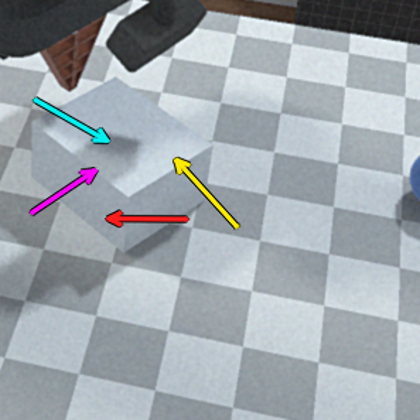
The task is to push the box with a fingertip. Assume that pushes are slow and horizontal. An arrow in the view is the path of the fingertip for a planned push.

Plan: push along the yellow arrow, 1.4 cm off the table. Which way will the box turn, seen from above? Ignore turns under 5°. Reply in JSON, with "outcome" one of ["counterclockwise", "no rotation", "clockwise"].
{"outcome": "counterclockwise"}
